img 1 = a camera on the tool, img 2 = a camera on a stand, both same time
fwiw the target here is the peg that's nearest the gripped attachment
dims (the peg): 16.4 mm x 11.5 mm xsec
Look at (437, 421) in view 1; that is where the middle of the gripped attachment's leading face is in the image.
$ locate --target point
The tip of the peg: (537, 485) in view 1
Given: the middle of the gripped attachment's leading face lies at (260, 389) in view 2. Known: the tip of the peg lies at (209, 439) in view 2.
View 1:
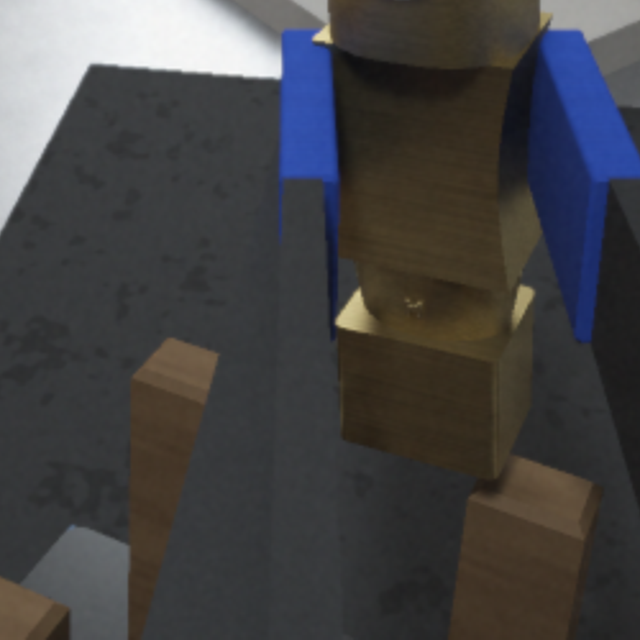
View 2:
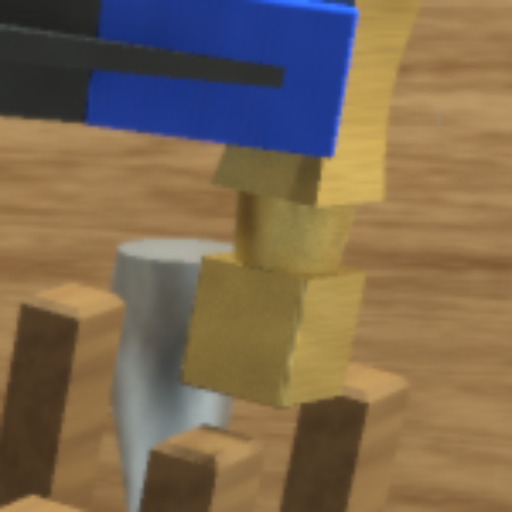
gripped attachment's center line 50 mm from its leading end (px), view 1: (434, 106)
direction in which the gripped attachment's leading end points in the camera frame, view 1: [0.05, 0.92, 0.39]
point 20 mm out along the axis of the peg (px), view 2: (234, 311)
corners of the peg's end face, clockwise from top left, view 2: (163, 440), (204, 423), (255, 438), (215, 456)
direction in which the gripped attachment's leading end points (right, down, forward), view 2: [-0.14, 0.94, 0.33]
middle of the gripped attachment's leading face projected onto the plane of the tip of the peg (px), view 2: (254, 420)
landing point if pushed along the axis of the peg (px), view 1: (433, 448)
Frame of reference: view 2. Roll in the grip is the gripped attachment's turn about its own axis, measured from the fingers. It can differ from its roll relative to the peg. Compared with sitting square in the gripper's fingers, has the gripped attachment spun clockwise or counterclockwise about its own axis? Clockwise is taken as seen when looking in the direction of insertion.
clockwise
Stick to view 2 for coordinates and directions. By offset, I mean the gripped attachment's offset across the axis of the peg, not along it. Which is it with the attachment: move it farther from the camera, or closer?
Move it closer to the camera, 14 mm.
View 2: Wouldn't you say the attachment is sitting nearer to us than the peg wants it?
No
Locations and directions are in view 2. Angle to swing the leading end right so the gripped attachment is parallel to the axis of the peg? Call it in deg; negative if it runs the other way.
0
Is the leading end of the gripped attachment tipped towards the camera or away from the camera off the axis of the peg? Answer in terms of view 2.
towards
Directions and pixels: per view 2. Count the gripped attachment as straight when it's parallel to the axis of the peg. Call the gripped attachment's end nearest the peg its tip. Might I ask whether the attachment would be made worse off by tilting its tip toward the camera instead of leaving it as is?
Yes
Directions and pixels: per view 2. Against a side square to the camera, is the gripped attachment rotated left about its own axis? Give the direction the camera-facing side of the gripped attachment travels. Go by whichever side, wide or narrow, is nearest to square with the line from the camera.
yes
